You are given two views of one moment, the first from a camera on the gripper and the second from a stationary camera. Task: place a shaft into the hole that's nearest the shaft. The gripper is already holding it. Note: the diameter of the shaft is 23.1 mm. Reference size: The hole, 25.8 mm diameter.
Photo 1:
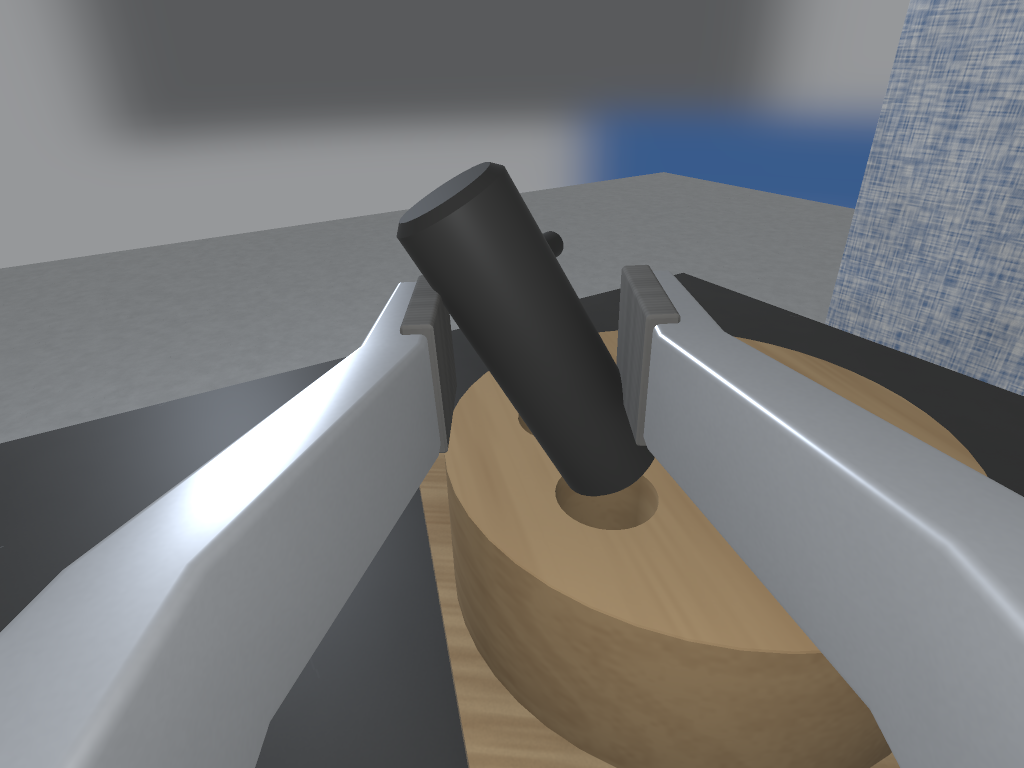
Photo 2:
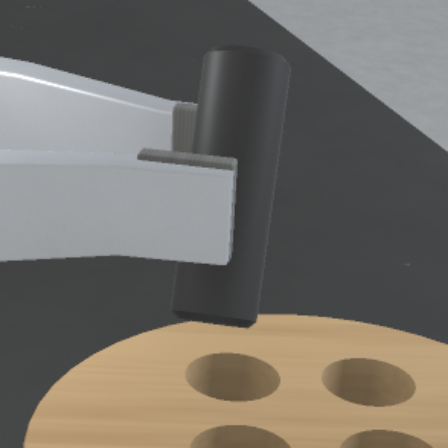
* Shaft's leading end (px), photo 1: (613, 462)
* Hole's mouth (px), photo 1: (606, 493)
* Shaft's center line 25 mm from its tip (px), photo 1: (562, 382)
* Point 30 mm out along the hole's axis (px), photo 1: (614, 391)
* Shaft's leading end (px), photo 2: (212, 323)
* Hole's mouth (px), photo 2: (232, 376)
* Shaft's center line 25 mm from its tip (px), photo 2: (225, 229)
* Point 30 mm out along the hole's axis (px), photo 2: (241, 276)
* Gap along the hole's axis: 14.9 mm
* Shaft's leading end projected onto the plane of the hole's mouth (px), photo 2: (208, 371)
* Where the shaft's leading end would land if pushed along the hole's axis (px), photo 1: (608, 512)
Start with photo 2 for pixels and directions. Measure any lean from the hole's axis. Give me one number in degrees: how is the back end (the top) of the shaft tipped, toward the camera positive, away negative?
-29.3°
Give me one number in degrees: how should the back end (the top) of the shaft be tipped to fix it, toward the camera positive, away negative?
+29.3°
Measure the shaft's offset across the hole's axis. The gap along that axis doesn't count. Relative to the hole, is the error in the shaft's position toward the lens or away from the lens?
Away from the lens
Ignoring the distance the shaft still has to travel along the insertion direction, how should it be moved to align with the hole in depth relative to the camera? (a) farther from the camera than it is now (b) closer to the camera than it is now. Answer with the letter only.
b
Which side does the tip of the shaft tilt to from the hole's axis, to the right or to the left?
Left
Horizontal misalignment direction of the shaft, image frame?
left
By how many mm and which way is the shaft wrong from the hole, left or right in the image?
6.6 mm left
